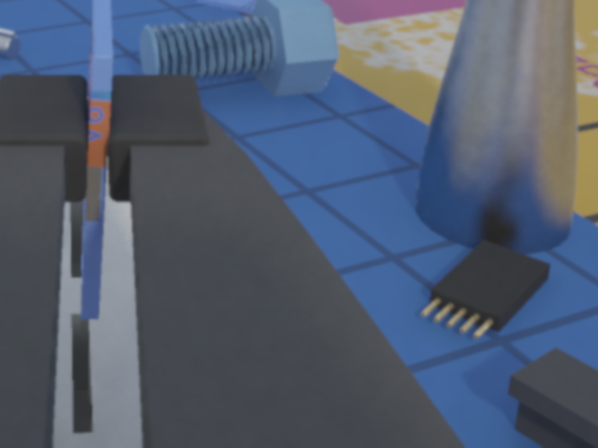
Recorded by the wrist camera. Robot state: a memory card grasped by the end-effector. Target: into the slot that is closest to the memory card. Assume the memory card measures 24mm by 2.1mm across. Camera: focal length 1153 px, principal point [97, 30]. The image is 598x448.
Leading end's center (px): [90, 264]
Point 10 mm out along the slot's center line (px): [81, 300]
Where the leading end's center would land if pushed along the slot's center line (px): [90, 367]
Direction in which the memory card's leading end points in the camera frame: [-0.04, 0.94, 0.34]
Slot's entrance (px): [81, 367]
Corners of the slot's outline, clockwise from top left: [71, 312], [88, 312], [93, 431], [73, 432]
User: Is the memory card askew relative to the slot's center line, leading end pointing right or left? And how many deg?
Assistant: Left, 2.6°
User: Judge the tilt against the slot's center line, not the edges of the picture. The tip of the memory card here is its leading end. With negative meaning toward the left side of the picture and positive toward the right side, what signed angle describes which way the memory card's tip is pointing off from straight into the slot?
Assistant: -2.6°
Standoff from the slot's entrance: 15 mm
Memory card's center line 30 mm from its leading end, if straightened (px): [89, 35]
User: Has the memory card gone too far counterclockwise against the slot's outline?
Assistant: No
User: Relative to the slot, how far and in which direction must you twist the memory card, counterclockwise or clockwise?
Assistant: Twist it 1.7° counterclockwise.
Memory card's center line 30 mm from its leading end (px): [101, 34]
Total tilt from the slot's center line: 2.6°
